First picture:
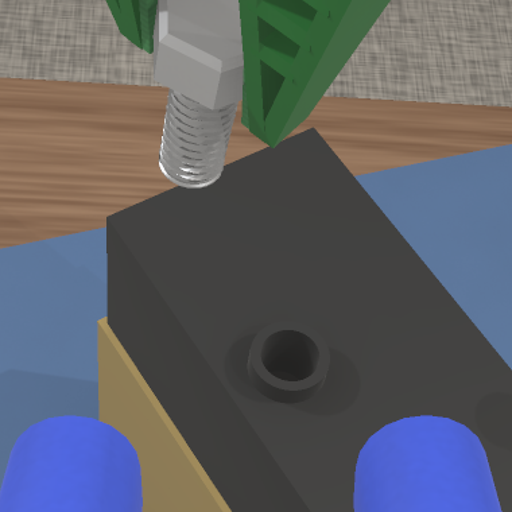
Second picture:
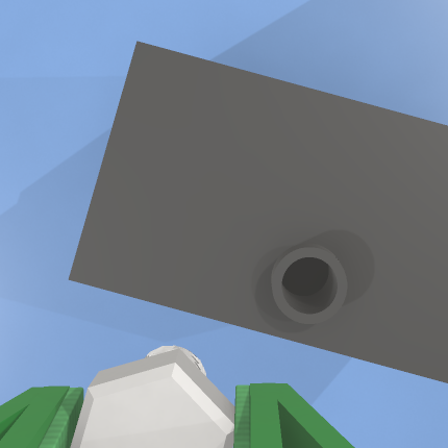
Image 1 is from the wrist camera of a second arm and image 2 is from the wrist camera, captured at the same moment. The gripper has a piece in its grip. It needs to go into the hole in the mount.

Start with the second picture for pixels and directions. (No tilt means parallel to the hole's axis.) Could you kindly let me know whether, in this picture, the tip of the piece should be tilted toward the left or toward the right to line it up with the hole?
The tip should be tilted toward the right.

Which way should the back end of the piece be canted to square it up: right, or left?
It should be canted left.

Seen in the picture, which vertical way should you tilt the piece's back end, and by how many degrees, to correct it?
Down, 4°

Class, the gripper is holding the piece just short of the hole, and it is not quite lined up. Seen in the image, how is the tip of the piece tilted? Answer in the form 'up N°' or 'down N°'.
down 4°

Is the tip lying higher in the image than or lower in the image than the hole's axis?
lower

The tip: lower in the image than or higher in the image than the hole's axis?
lower

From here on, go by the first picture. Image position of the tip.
(190, 164)

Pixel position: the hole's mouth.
(290, 355)

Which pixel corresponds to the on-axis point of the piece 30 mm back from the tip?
(215, 39)

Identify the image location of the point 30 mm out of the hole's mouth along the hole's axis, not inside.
(311, 274)

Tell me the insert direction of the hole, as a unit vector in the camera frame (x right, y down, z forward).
[-0.10, 0.49, 0.86]

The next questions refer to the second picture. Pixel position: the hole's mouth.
(309, 285)

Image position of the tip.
(170, 382)

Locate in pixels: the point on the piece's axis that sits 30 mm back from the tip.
(152, 444)

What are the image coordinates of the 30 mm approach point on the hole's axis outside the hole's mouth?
(323, 320)

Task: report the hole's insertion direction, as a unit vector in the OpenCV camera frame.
[-0.02, 0.08, 1.00]

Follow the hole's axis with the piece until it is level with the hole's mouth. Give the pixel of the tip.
(190, 315)

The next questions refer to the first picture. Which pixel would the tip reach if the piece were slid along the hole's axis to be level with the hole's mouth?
(178, 296)

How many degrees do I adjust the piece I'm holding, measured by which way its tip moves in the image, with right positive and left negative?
4°

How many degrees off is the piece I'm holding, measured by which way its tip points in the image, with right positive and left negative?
-4°
